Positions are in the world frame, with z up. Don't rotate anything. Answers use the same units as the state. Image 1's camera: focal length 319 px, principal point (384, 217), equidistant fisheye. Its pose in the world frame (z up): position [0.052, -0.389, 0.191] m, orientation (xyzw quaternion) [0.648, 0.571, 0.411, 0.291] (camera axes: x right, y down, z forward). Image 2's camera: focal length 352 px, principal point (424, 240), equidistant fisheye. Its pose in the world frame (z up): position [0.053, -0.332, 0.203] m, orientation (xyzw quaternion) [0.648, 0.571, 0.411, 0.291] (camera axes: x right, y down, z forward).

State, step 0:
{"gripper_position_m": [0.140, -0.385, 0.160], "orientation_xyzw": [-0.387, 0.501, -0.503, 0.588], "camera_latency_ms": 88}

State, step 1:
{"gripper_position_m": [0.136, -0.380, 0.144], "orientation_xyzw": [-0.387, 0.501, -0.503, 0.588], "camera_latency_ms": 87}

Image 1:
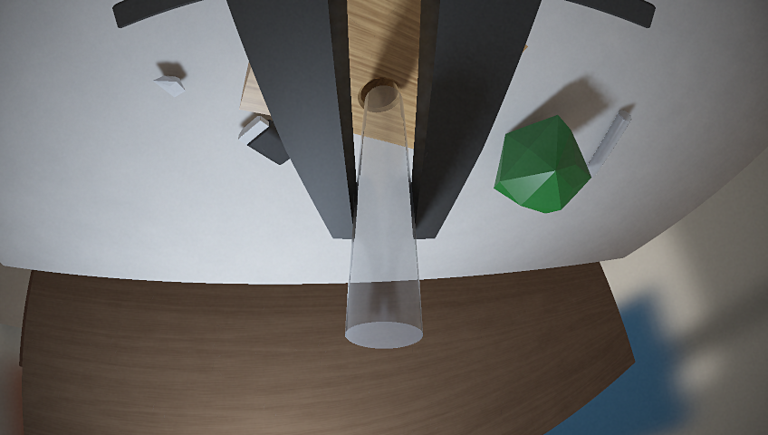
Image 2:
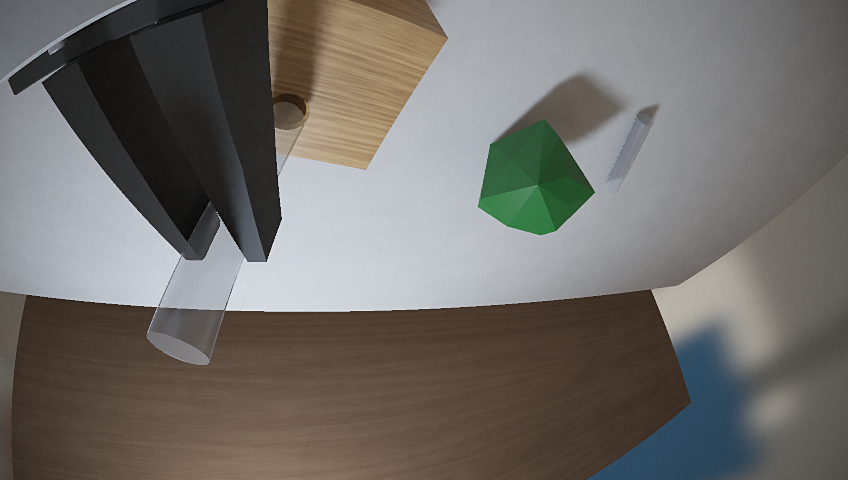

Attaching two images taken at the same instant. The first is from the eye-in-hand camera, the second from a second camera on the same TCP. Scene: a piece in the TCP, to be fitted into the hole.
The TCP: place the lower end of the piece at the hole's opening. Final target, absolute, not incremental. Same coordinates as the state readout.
[0.137, -0.381, 0.138]
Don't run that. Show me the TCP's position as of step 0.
[0.140, -0.385, 0.160]
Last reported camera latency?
87 ms
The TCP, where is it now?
[0.136, -0.380, 0.144]
